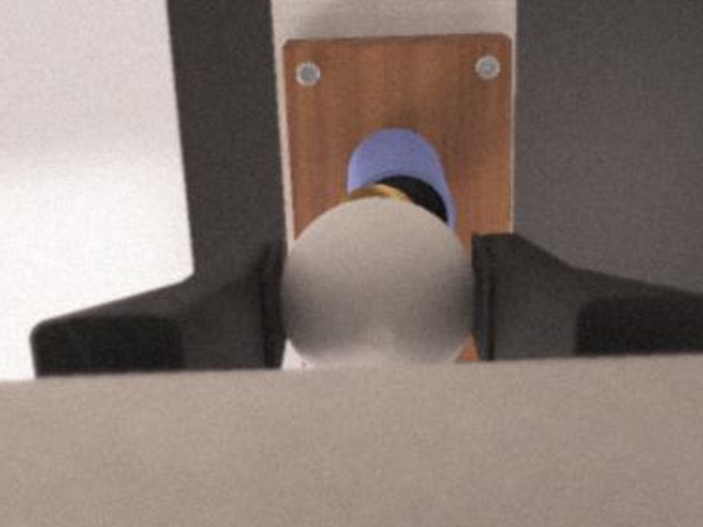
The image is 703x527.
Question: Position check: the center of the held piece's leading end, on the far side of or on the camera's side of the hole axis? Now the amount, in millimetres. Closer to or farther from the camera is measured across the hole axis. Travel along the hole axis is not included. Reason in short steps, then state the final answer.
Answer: Leading end at (375, 225), hole at (400, 221)
Gap along the axis ≈ 2.5 mm
Pushed straight in, it lands at (375, 220)
Its miss has a component of 2.0 px towards the camera
Scale that way ≈ 4.95 px/mm
Offset = 2.0 / 4.95 = 0.4 mm
So: Camera's side, 0.4 mm
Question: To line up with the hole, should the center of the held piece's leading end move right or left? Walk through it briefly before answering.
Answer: Leading end at (375, 225), hole at (400, 221)
Gap along the axis ≈ 2.5 mm
Pushed straight in, it lands at (375, 220)
Its miss has a component of 24.9 px left
Scale that way ≈ 5.23 px/mm
Offset = 24.9 / 5.23 = 4.8 mm
So: Right
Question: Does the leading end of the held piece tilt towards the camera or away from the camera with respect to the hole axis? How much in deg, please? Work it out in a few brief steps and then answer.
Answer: If it were straight, the held piece would be seen about 19° from end-on
It's seen about 17° from end-on
Its back end leans 19 - 17 = 2° towards the camera, so its leading end points away from the camera
So: Away, 2°
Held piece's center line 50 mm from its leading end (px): (379, 334)
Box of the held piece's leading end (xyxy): [334, 186, 416, 263]
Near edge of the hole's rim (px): (396, 175)
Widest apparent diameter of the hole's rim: 96 px
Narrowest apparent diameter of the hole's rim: 90 px
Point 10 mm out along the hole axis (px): (402, 238)
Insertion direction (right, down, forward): [-0.02, -0.31, 0.95]
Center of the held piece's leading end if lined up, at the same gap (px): (400, 225)
